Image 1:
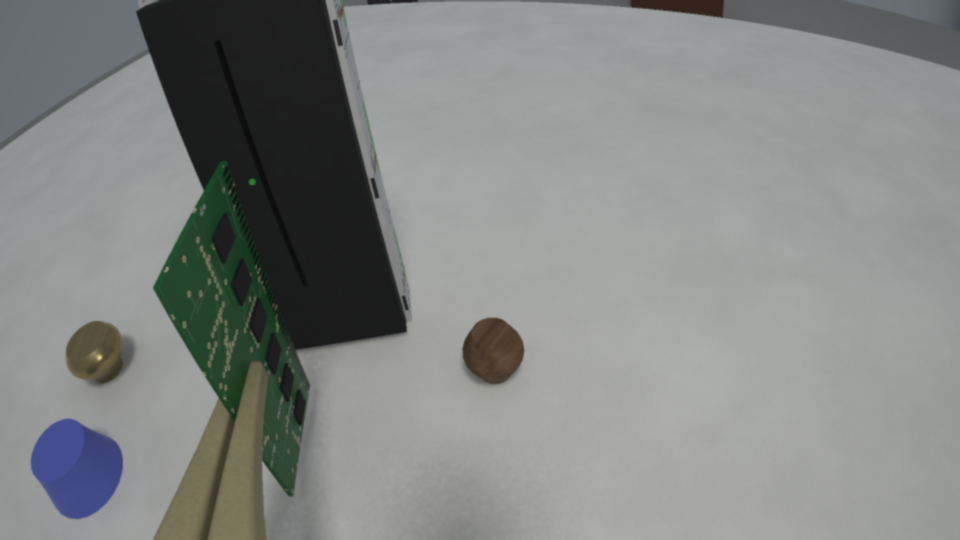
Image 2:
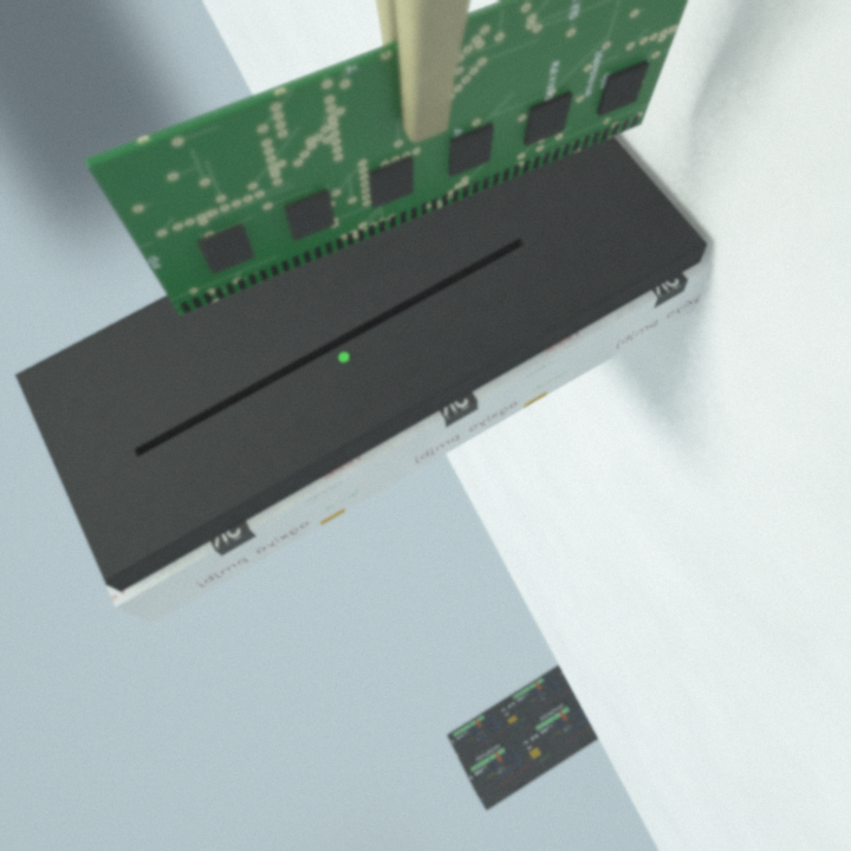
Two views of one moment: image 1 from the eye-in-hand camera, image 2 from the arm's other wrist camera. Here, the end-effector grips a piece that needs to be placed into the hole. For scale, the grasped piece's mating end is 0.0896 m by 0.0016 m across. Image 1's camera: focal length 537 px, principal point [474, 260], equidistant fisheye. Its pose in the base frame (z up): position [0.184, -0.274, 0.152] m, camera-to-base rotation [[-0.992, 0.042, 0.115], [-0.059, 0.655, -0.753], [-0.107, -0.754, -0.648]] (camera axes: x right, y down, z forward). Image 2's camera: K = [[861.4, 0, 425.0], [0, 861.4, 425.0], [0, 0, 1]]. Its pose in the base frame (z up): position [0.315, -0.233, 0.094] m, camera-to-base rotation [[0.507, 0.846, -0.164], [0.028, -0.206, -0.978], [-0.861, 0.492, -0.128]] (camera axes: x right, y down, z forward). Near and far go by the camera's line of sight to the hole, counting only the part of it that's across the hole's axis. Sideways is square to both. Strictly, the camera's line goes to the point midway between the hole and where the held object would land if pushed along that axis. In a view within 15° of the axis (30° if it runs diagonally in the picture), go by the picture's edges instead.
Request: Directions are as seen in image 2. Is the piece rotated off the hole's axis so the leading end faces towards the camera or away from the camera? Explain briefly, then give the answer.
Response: Leading end at [418, 213]
10 mm back along its center line: [417, 180]
If it were straight, that would be at [413, 177]
The difference has a component of 4.2 px towards the camera
At about 4.96 px/mm, that's 4.2 / 4.96 = 0.8 mm
Its rear end leans asin(0.8 / 10) = 5° that way, so its leading end points away from the camera
=> Away
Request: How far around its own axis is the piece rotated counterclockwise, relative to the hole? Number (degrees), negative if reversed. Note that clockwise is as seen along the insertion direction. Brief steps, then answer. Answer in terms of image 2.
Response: Across its leading end, its midline runs from [190, 307] to [628, 126]
Matched to the hole, that would run from [199, 325] to [618, 111]
So it's rolled about 5° clockwise
=> -5
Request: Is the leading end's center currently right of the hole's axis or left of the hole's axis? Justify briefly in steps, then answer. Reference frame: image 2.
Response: Leading end at [418, 213], hole at [335, 343]
Gap along the axis ≈ 28.1 mm
Pushed straight in, it lands at [429, 295]
Its miss has a component of 102.8 px right
Scale that way ≈ 4.88 px/mm
Offset = 102.8 / 4.88 = 21.1 mm
=> Right
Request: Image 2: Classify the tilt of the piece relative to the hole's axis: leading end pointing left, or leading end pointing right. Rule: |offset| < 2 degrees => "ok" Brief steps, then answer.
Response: Leading end at [418, 213]
10 mm back along its center line: [417, 180]
If it were straight, that would be at [413, 177]
The difference has a component of 3.7 px right
At about 6.04 px/mm, that's 3.7 / 6.04 = 0.6 mm
Its rear end leans asin(0.6 / 10) = 3° that way, so its leading end points left
=> Left
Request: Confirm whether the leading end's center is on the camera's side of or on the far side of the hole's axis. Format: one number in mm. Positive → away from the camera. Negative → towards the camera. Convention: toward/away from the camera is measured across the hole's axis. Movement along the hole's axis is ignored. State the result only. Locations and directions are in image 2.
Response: 5.8
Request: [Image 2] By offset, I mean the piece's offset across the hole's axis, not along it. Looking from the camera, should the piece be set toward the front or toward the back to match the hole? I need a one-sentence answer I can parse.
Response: It should be set toward the front.
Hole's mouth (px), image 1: [263, 179]
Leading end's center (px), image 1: [270, 294]
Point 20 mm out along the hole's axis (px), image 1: [251, 216]
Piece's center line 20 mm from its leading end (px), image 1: [255, 349]
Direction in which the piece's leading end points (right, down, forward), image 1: [-0.05, -0.67, 0.74]
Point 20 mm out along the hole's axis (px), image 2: [316, 293]
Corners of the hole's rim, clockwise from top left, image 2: [141, 444], [513, 241], [518, 248], [145, 452]
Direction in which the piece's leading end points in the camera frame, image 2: [0.00, 0.31, 0.95]
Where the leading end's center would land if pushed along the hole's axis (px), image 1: [283, 235]
